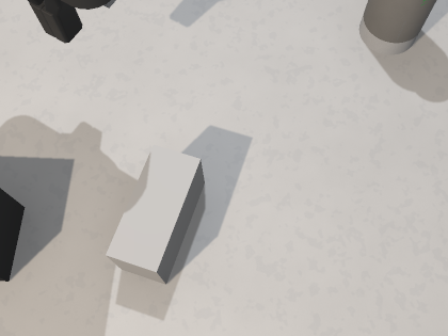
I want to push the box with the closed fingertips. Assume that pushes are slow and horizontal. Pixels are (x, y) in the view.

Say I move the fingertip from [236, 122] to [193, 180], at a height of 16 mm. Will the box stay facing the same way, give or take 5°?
Yes
